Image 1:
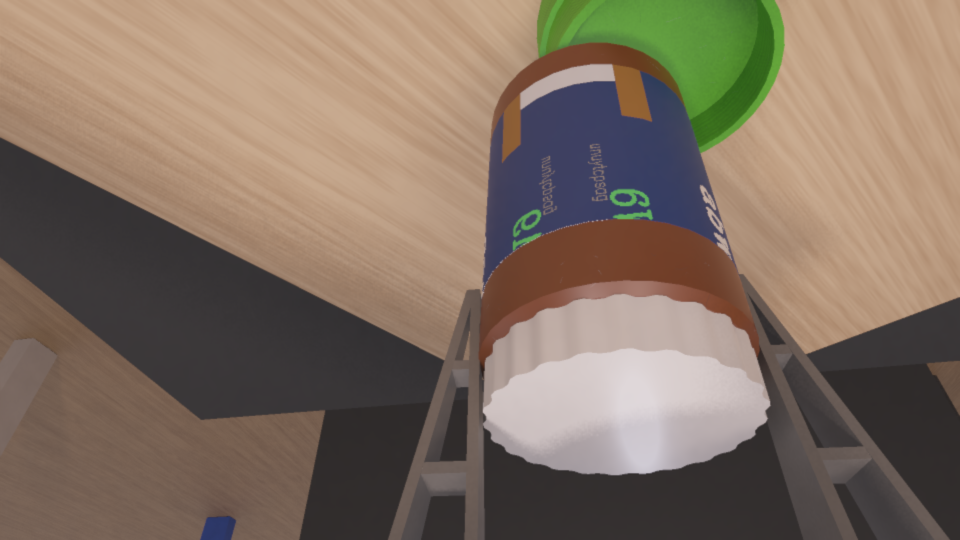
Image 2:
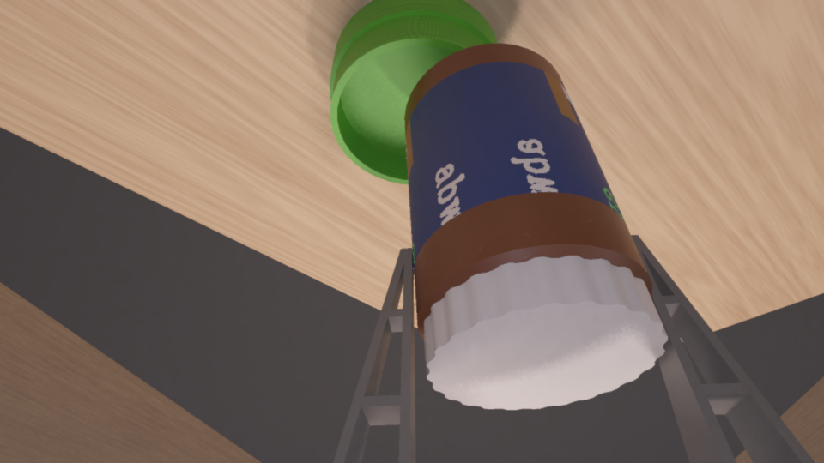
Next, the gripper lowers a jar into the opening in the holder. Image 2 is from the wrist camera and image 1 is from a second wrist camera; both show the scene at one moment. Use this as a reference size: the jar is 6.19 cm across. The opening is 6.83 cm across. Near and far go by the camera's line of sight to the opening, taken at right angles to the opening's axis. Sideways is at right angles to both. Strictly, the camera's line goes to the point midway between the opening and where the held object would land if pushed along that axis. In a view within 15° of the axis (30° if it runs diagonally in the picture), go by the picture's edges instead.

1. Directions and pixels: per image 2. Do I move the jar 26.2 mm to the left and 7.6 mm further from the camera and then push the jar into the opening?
Not yet. Tilt the jar's rear end 2° to the left, pivoting on its leading end. Then make that move, and push it straight in.
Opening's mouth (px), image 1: (662, 78)
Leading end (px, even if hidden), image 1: (585, 128)
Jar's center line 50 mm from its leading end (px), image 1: (598, 238)
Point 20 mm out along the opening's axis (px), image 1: (675, 114)
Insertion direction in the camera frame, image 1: [0.01, -0.76, 0.65]
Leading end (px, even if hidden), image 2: (483, 115)
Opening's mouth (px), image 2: (418, 121)
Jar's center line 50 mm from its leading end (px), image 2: (505, 209)
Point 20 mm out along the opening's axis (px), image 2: (419, 152)
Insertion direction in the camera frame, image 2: [-0.01, -0.76, 0.65]
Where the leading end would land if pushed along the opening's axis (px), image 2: (480, 98)
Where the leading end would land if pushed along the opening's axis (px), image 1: (581, 108)

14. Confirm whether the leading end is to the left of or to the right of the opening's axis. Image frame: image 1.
Left

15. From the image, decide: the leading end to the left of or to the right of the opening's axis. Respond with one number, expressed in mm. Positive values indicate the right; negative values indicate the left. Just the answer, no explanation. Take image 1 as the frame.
-27.3
